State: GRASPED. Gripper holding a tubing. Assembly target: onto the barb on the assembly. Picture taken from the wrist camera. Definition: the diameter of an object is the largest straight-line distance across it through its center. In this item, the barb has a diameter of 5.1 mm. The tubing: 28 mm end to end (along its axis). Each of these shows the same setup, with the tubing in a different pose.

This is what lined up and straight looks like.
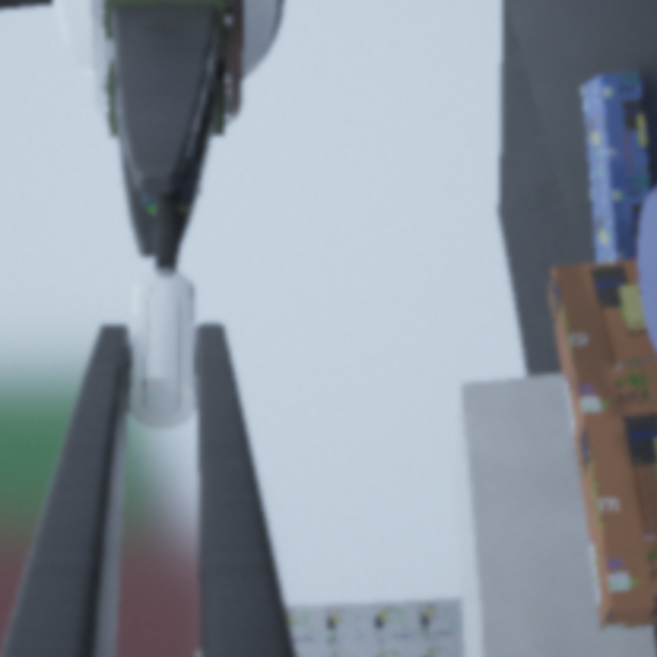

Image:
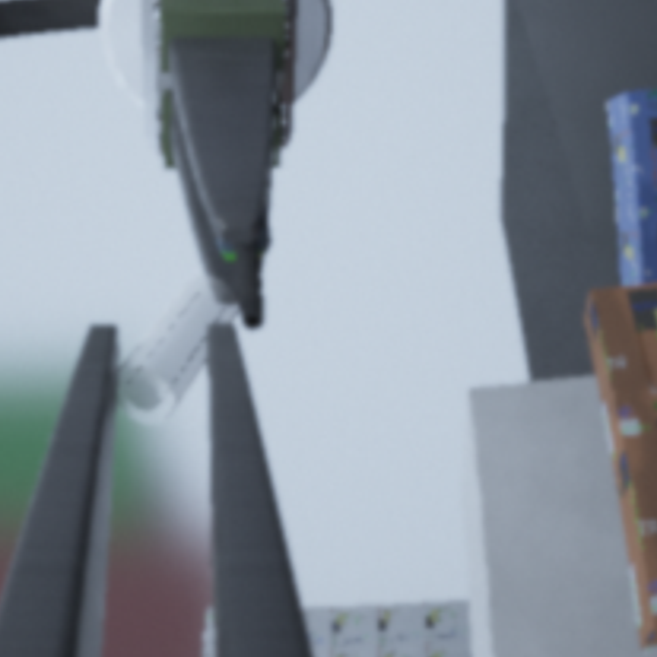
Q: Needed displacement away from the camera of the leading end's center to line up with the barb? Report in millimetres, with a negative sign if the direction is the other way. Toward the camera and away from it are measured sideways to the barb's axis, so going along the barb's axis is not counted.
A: 6
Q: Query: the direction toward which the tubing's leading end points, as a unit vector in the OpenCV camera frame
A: [0.35, -0.36, 0.86]

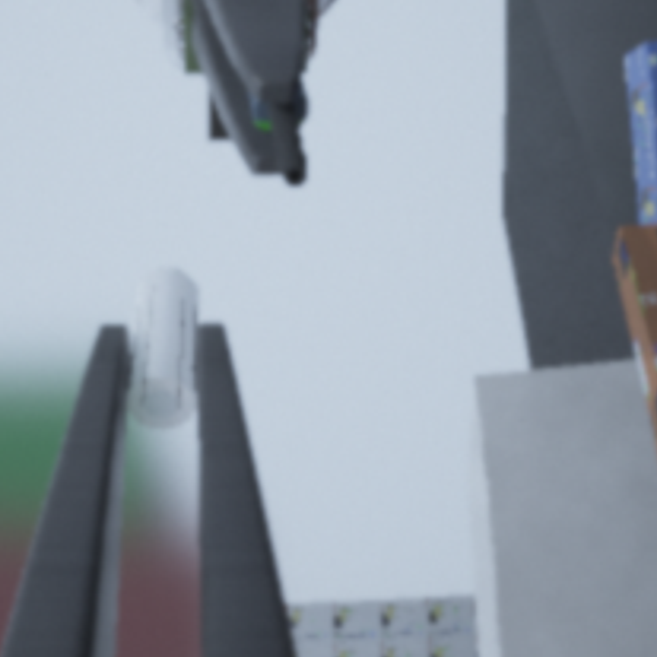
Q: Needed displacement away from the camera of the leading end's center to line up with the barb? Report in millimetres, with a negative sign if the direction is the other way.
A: -20
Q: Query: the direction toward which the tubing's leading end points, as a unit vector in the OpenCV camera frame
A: [0.01, -0.46, 0.89]

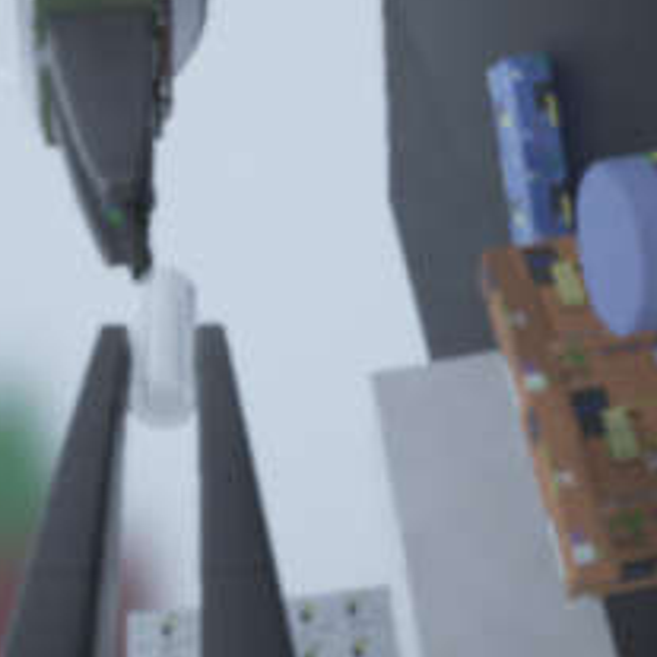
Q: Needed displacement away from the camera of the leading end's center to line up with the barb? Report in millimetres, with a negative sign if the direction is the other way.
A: -2
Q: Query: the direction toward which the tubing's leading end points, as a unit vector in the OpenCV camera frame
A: [-0.01, -0.46, 0.89]

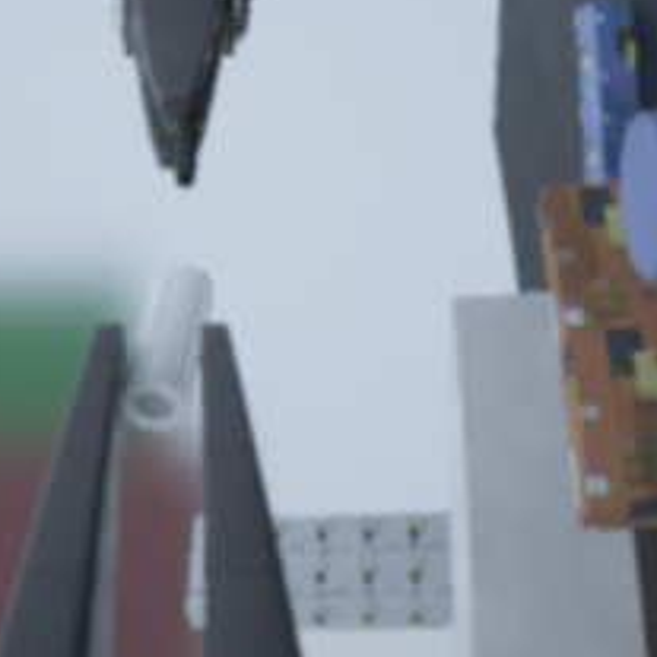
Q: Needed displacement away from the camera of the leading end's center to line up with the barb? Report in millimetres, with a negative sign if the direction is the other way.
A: -1
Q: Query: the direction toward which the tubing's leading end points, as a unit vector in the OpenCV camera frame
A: [0.15, -0.50, 0.85]

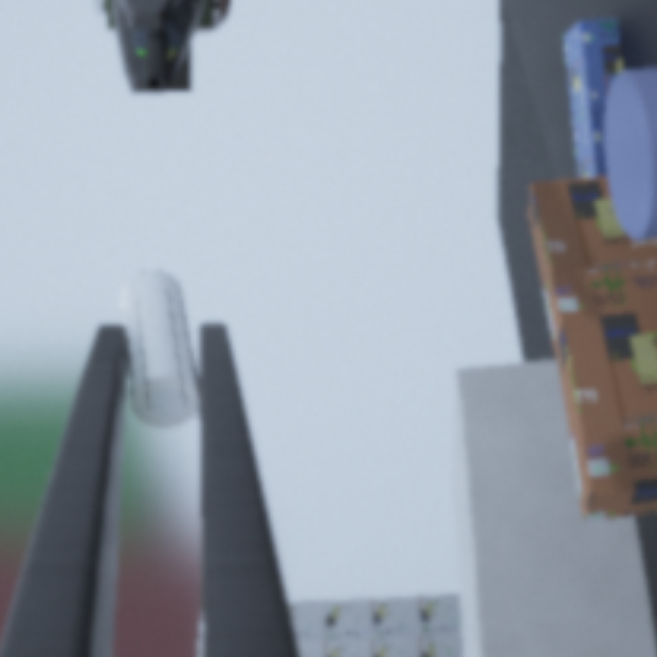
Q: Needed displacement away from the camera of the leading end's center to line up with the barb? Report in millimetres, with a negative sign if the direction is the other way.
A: -21
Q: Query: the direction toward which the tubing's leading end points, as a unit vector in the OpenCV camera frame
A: [-0.12, -0.44, 0.89]

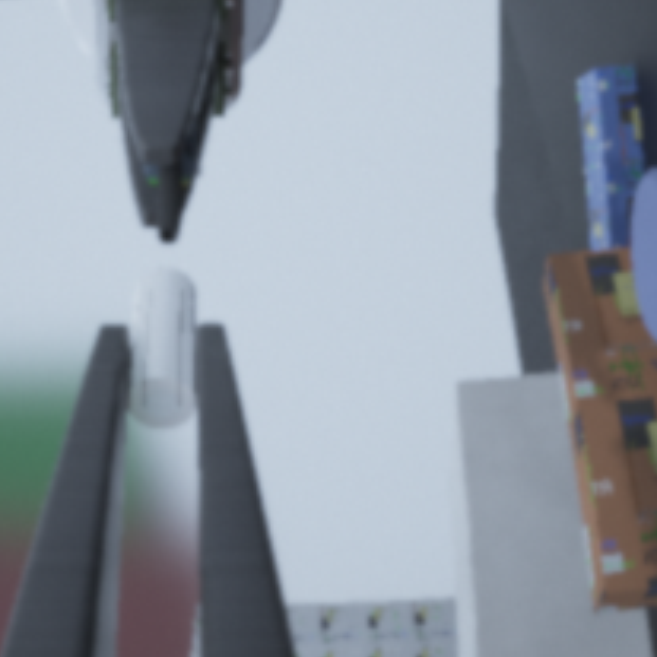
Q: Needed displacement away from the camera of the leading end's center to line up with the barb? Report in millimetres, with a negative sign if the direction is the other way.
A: -3
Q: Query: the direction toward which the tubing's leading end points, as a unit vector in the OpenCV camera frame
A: [-0.01, -0.46, 0.89]

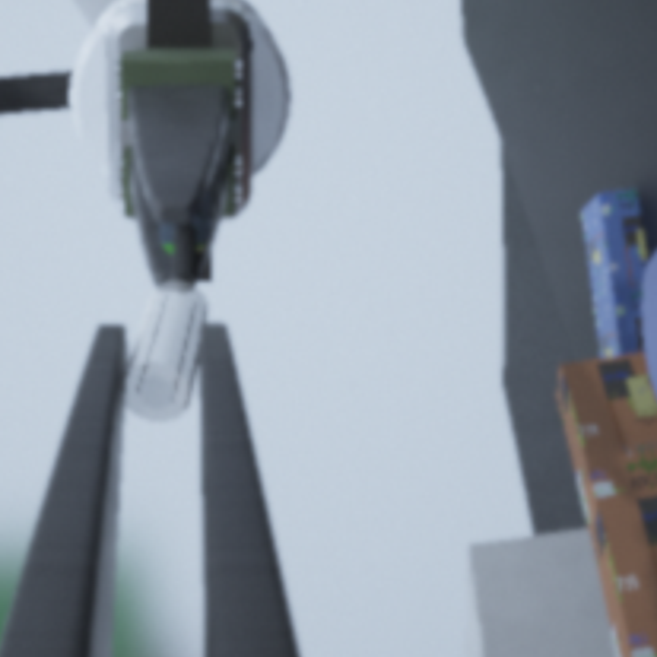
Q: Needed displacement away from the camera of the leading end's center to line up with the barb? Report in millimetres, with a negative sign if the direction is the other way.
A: 1
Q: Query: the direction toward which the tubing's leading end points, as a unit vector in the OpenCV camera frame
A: [0.09, -0.30, 0.95]
